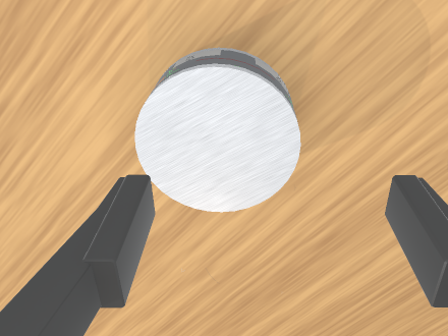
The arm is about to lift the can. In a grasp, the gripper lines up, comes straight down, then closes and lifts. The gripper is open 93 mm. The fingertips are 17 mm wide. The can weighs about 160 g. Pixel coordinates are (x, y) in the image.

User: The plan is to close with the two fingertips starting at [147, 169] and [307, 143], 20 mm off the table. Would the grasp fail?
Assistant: No.
